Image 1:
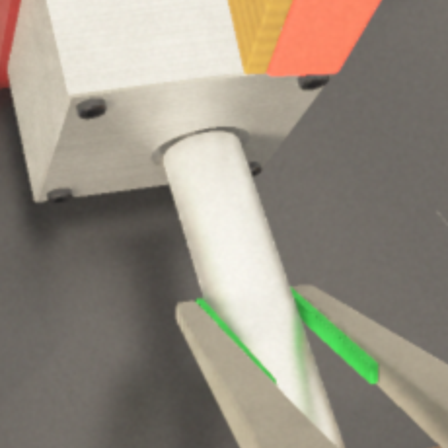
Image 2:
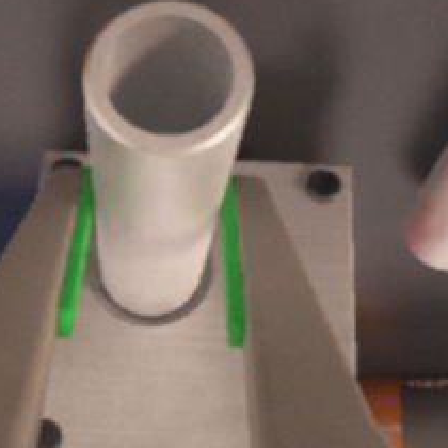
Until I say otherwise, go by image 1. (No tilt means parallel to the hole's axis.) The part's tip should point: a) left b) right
b

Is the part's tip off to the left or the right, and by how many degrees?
The left, 2°

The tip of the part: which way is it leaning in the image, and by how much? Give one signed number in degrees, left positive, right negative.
2°

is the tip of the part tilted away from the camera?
yes

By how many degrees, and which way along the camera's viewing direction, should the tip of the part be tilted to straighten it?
8° toward the camera

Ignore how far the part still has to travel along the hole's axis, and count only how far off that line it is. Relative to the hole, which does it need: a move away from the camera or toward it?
away

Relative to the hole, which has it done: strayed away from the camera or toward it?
toward

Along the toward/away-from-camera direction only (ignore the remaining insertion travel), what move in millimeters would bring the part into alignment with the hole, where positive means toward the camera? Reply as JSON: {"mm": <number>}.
{"mm": -0.7}
